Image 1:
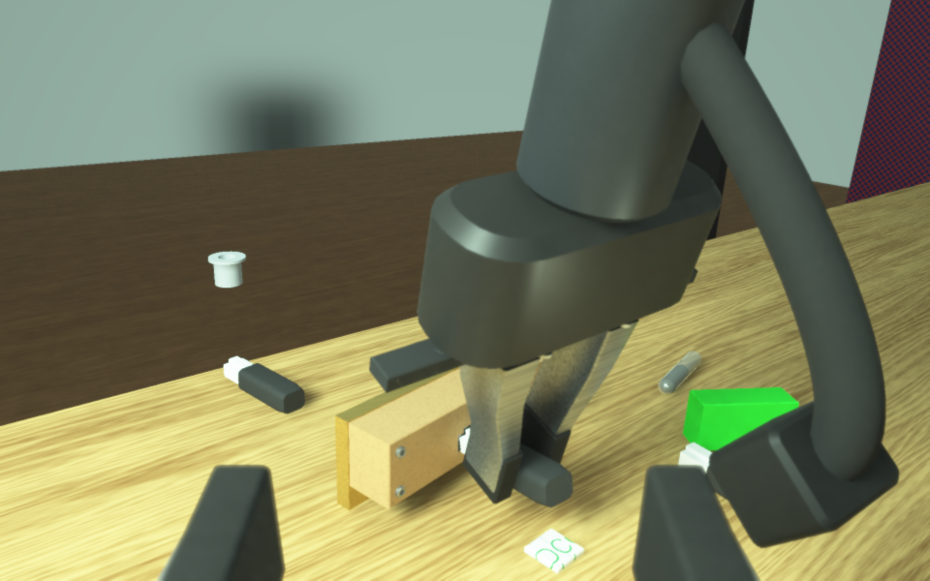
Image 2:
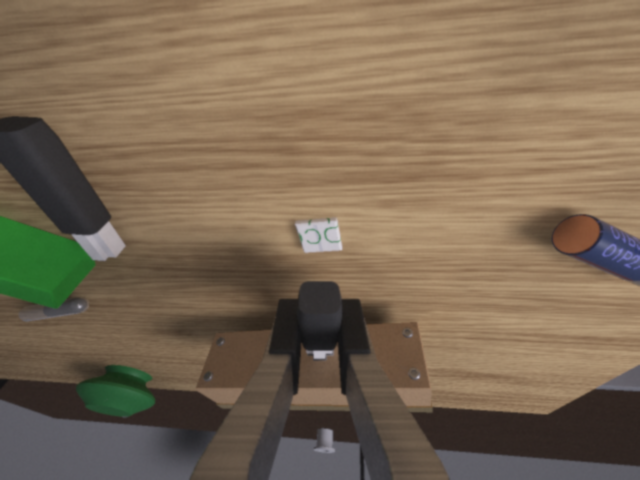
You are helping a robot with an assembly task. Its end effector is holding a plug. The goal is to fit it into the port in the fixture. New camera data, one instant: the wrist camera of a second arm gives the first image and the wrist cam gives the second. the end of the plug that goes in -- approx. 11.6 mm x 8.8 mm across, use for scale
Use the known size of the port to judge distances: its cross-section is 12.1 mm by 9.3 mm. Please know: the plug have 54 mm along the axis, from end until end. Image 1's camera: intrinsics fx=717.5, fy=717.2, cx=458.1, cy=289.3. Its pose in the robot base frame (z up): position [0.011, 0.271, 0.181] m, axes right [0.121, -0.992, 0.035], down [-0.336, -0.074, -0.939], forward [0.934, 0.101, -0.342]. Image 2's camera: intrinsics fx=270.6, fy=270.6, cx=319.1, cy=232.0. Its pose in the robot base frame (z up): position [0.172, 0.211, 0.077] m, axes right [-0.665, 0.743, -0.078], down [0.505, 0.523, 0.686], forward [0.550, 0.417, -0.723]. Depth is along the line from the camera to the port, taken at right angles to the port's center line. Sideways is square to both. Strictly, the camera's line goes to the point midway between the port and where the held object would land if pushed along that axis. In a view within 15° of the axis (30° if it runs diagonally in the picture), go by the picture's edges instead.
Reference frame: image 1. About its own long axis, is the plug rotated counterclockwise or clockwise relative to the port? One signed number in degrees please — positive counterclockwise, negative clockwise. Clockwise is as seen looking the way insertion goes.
3.3

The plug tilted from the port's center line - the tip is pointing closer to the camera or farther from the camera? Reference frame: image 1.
farther

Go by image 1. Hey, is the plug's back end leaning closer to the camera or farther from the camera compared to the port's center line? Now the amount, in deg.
17.5° closer

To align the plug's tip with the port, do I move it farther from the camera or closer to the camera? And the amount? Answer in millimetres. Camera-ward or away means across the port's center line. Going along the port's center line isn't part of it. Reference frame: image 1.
0.2 mm farther
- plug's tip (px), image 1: (471, 439)
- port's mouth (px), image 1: (467, 438)
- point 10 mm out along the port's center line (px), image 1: (486, 447)
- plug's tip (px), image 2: (319, 346)
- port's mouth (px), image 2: (320, 347)
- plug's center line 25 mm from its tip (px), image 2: (319, 328)
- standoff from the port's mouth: 2.1 mm
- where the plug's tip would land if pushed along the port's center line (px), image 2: (320, 347)
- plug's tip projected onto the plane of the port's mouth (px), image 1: (467, 437)
